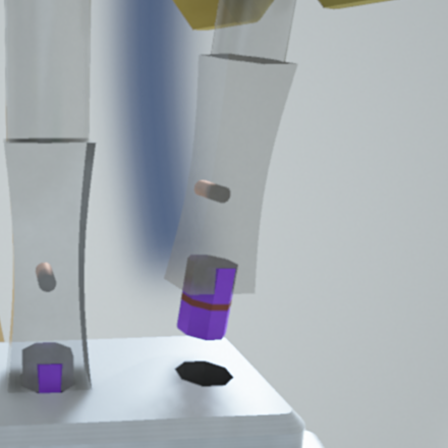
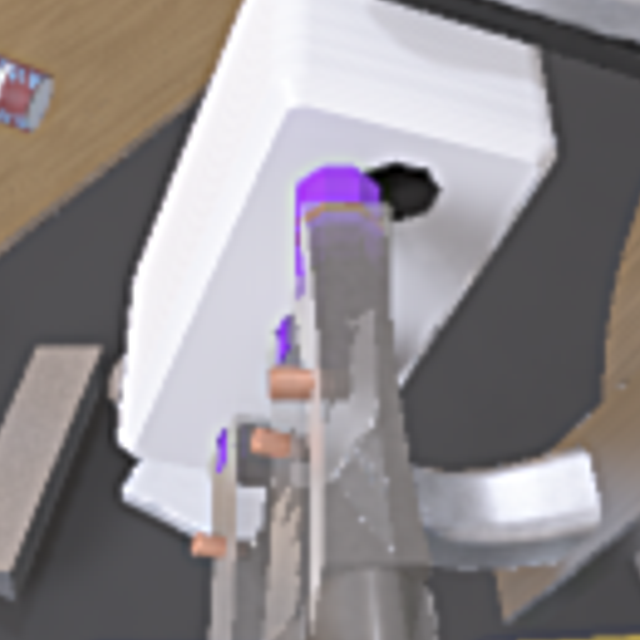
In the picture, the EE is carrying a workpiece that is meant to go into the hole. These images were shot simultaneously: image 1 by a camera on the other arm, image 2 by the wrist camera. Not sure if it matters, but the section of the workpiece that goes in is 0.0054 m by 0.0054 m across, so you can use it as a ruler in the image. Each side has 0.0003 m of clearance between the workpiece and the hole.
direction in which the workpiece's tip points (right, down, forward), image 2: [-0.11, -0.62, 0.78]
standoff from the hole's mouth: 2.7 mm
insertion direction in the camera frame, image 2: [-0.06, -0.69, 0.72]
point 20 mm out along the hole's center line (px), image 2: (408, 439)
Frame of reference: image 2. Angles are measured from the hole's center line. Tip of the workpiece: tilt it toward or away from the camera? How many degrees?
Toward, 5.8°
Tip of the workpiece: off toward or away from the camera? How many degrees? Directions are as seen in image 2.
Away, 5.8°
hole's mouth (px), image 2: (395, 192)
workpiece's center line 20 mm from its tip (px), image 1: (229, 164)
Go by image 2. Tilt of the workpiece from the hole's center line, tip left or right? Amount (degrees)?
2.5° left
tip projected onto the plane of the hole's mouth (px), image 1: (199, 352)
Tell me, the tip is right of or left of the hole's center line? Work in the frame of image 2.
left
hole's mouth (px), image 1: (203, 373)
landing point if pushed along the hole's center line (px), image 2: (335, 164)
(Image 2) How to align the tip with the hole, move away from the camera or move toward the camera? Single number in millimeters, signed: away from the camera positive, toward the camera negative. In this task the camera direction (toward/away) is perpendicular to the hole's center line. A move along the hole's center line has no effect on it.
+3.0
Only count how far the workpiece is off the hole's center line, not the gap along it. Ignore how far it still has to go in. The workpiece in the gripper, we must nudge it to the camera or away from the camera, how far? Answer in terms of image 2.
Away from the camera, 3.0 mm.
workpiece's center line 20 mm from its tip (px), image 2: (353, 434)
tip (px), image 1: (200, 331)
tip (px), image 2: (335, 194)
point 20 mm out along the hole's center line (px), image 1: (214, 195)
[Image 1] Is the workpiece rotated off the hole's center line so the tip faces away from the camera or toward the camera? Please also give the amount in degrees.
2.2° toward
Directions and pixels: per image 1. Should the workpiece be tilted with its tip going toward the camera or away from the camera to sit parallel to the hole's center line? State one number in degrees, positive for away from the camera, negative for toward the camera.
+2.2
